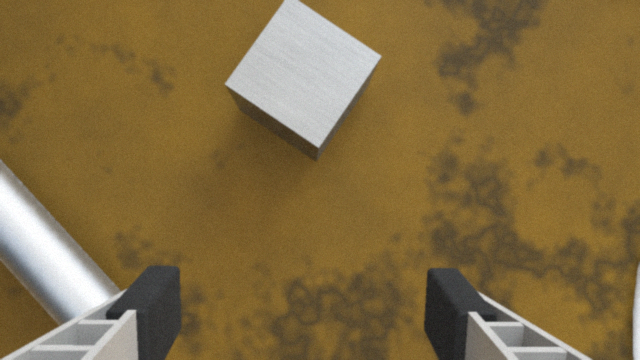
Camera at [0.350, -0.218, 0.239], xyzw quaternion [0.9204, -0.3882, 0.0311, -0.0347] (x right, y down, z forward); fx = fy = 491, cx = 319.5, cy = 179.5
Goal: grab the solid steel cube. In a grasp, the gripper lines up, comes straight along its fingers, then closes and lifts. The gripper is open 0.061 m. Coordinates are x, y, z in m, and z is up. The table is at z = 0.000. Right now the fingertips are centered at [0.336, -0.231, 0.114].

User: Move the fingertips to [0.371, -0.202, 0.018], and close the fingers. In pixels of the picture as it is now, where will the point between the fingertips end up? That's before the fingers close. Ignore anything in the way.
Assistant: [313, 164]

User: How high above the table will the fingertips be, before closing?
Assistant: 0.018 m

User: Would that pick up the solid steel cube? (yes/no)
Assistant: no
